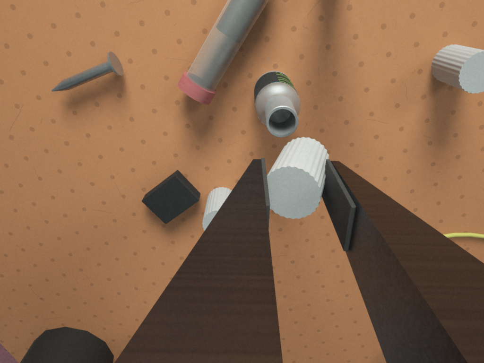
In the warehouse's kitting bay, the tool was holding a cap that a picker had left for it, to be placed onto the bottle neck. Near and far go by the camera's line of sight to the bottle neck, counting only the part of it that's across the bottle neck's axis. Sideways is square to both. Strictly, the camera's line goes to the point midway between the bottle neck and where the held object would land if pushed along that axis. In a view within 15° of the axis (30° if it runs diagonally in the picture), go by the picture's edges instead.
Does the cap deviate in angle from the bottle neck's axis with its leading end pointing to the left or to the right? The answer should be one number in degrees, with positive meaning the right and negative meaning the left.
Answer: 15.8
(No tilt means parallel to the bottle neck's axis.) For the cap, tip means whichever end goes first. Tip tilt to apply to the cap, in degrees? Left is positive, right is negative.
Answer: +15.8°
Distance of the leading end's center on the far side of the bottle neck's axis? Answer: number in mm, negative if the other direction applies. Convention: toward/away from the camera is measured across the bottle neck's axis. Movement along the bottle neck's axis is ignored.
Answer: 13.7
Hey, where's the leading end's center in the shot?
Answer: (304, 160)
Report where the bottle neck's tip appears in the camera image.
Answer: (282, 122)
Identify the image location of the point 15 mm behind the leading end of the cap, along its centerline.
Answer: (298, 176)
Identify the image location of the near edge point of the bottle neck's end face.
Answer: (277, 107)
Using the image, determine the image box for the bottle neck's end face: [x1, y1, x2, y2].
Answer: [265, 106, 298, 137]
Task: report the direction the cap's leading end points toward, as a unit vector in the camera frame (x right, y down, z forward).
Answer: [0.30, -0.43, 0.85]
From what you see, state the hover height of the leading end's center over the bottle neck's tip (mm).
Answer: 12.1 mm
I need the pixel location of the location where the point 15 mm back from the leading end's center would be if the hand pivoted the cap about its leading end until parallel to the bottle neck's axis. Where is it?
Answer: (310, 177)
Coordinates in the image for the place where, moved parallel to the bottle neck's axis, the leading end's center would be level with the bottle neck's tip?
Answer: (300, 149)
